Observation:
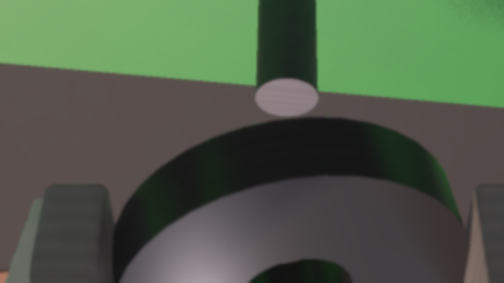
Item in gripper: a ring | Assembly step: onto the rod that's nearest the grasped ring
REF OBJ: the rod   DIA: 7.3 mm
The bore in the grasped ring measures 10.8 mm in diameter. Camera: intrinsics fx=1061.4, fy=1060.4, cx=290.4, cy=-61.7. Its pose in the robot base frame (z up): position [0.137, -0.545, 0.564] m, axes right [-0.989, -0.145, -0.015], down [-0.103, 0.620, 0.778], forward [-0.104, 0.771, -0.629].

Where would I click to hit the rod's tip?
(286, 98)
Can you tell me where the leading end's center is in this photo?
(284, 231)
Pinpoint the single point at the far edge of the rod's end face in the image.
(286, 116)
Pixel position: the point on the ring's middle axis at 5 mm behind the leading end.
(293, 274)
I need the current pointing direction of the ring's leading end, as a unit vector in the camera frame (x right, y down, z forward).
[-0.16, -0.62, 0.77]
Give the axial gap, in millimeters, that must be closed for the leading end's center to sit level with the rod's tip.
19.8 mm
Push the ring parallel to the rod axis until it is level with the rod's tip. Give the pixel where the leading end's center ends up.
(285, 71)
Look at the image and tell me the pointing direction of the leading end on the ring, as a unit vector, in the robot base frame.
[0.14, 0.23, -0.96]
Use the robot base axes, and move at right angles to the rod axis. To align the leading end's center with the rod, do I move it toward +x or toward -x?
-x
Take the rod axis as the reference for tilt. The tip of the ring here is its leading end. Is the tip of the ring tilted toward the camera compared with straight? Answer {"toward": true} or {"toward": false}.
{"toward": false}
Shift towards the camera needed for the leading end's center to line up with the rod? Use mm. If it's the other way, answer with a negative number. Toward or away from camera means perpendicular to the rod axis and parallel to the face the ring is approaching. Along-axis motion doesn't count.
-5.0
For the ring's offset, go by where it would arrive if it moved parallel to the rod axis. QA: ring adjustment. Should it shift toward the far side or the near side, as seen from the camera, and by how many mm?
Far side, 5.0 mm
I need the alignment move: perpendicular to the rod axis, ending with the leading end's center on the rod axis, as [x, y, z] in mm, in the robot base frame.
[-0.9, 4.9, 0.5]
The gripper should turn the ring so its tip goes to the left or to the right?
So the tip goes to the right.
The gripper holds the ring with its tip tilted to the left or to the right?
The tip is tilted to the left.
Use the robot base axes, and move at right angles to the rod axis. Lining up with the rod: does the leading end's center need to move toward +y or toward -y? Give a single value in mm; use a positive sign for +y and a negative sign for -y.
4.9
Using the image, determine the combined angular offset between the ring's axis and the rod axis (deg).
11.3 degrees
